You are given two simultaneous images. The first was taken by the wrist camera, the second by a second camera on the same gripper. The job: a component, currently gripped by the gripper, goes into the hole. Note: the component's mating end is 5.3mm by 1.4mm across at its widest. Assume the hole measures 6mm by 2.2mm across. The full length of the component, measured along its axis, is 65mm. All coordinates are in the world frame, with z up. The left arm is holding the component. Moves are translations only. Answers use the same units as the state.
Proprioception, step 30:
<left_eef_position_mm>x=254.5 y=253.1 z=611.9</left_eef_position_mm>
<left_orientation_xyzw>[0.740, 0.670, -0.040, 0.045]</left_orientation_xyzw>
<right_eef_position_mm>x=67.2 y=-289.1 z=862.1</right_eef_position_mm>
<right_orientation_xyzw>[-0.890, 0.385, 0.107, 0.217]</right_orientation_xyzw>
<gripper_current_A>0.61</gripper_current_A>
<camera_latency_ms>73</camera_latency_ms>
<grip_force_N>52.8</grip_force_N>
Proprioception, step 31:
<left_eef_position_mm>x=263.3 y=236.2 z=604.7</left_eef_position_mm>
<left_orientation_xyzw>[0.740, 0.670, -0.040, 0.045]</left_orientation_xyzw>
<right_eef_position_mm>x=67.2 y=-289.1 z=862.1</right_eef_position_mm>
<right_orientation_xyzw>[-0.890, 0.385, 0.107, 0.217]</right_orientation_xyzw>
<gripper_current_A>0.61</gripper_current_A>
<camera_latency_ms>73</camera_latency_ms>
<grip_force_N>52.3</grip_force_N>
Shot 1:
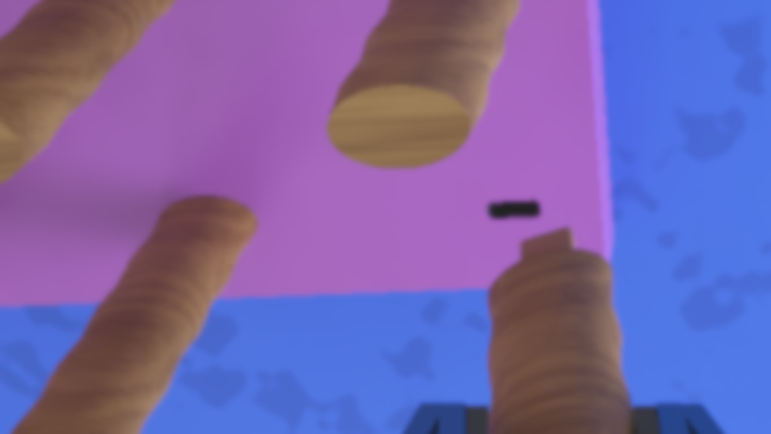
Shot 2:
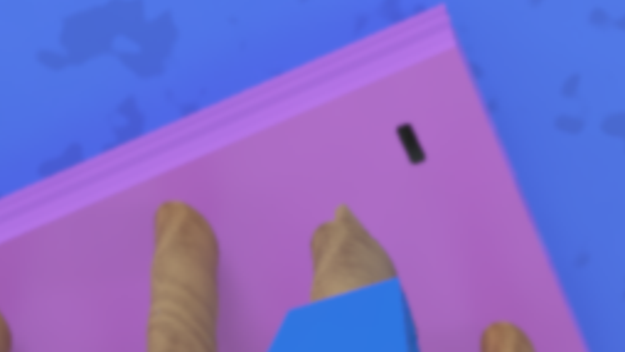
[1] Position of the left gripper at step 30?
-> x=254.5 y=253.1 z=611.9

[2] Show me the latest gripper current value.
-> 0.61 A

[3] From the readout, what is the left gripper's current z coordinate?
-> 604.7 mm
